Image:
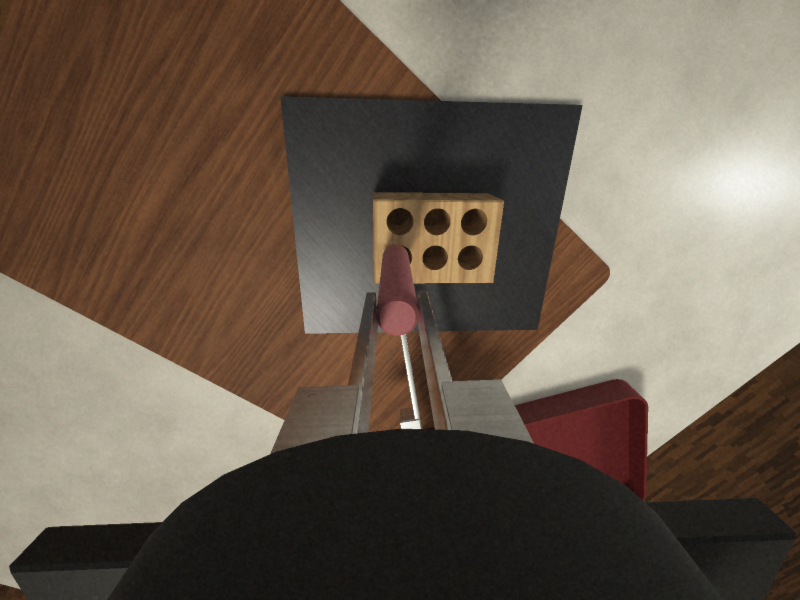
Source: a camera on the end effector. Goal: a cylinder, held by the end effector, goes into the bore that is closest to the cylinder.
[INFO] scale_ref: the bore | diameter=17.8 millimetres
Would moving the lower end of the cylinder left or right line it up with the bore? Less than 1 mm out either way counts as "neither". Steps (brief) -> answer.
Leading end at [395, 256], bore at [399, 258]
Gap along the axis ≈ 2.9 mm
Pushed straight in, it lands at [395, 255]
Its miss has a component of 3.5 px left
Scale that way ≈ 1.47 px/mm
Offset = 3.5 / 1.47 = 2.4 mm
=> right
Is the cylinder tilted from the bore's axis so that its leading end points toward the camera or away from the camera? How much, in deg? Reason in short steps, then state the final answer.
If it were straight, the cylinder would be seen about 17° from end-on
It's seen about 14° from end-on
Its tail end leans 17 - 14 = 3° toward the camera, so its leading end points away from the camera
=> away, 3°
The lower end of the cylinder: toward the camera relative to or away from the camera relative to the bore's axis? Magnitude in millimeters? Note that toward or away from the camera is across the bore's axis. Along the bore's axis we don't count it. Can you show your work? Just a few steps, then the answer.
Leading end at [395, 256], bore at [399, 258]
Gap along the axis ≈ 2.9 mm
Pushed straight in, it lands at [395, 255]
Its miss has a component of 3.3 px toward the camera
Scale that way ≈ 1.41 px/mm
Offset = 3.3 / 1.41 = 2.3 mm
=> toward, 2.3 mm
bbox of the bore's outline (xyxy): [386, 245, 412, 270]
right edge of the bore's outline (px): [412, 255]
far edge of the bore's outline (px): [401, 270]
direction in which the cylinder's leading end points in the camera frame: [-0.02, -0.35, 0.94]
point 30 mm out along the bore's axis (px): [402, 272]
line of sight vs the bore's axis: 18°
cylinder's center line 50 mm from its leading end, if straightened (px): [400, 283]
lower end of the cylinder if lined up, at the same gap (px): [399, 259]
